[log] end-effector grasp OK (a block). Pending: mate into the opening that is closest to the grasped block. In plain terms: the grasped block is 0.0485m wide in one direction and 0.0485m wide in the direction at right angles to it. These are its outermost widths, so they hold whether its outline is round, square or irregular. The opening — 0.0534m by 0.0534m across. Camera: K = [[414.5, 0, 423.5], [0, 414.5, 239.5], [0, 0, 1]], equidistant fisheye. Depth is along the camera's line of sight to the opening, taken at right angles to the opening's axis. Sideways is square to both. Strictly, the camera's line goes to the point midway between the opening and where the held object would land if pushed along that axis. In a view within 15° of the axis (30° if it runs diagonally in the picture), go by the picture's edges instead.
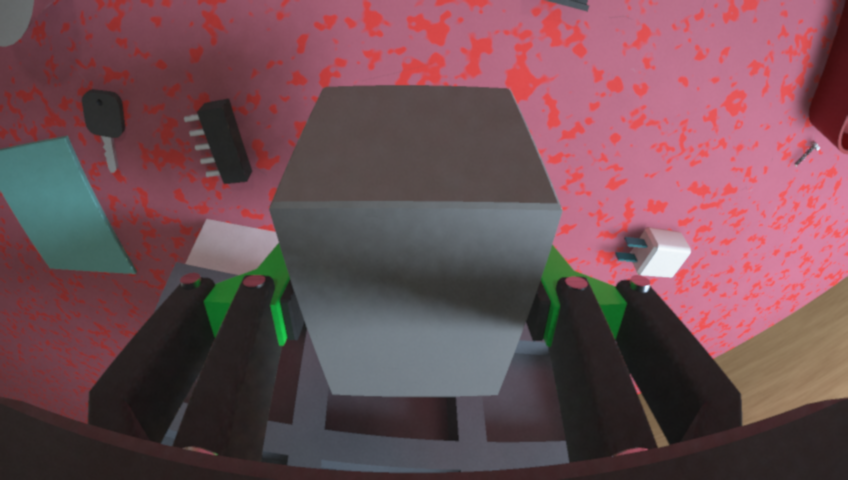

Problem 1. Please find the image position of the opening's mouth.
(394, 377)

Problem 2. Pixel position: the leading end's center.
(415, 329)

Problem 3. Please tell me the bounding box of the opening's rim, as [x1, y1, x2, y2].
[324, 315, 459, 441]

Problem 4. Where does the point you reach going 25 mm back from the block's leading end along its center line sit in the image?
(415, 280)

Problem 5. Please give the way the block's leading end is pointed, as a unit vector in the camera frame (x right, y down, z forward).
[-0.02, 0.72, 0.70]

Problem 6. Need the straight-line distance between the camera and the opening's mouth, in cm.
17.6 cm

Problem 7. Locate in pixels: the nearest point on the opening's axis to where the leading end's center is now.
(423, 319)

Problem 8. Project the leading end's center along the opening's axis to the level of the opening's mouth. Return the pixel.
(387, 386)

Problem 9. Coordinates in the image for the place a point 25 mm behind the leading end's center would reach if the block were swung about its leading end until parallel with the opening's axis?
(438, 282)

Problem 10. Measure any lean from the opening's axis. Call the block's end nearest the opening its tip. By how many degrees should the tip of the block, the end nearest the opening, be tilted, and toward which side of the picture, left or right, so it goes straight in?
14° to the left

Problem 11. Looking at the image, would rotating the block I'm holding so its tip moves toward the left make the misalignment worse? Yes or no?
No

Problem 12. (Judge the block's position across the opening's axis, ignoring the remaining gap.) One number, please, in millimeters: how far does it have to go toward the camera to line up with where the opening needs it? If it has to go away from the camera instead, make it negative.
-5.2 mm

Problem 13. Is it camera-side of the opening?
Yes.

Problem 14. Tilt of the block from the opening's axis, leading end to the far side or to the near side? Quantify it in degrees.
5° to the far side

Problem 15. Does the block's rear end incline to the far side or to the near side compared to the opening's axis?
Near side

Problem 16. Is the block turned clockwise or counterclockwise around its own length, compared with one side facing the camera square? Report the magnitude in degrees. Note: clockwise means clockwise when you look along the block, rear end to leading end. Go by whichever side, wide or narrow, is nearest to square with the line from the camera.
0°

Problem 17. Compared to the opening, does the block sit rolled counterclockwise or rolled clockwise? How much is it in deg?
1° clockwise

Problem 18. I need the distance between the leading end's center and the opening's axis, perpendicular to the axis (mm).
5.3
